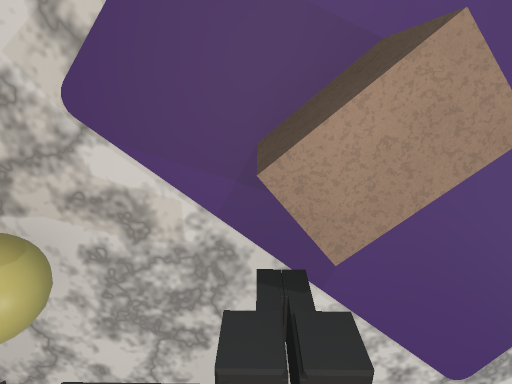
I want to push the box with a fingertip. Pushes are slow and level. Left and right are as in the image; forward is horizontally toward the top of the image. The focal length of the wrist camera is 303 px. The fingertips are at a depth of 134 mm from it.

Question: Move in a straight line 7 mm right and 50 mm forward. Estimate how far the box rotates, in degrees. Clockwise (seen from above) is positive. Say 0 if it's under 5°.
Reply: 11

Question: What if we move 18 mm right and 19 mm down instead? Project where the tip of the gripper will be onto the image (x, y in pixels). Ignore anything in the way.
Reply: (313, 266)

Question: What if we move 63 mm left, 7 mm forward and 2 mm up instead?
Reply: (135, 279)

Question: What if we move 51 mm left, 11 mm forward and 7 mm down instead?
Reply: (167, 260)
